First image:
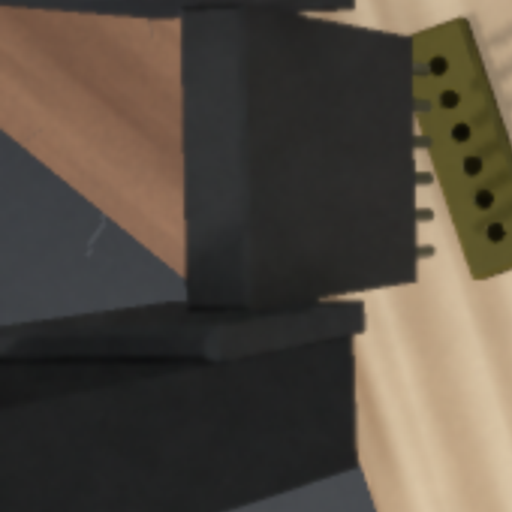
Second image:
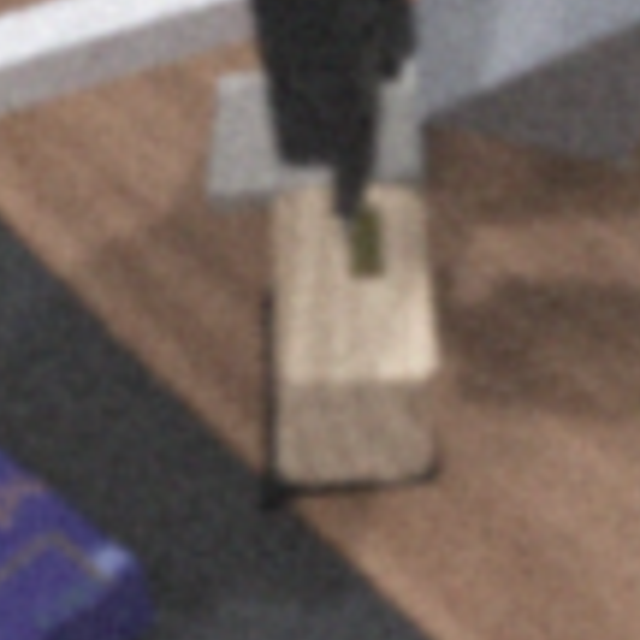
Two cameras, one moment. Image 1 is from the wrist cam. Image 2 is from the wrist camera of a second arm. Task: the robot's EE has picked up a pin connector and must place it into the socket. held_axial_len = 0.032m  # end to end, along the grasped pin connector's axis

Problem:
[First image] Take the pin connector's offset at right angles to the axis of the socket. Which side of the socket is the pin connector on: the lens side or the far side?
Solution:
the far side
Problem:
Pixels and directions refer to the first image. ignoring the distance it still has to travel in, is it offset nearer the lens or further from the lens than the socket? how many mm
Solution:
further from the lens, 2 mm
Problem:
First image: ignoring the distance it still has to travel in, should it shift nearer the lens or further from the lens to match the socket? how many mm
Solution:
nearer the lens, 2 mm
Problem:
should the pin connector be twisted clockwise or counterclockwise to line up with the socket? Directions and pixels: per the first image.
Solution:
counterclockwise
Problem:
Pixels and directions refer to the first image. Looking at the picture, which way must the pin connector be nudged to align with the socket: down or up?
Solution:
Up
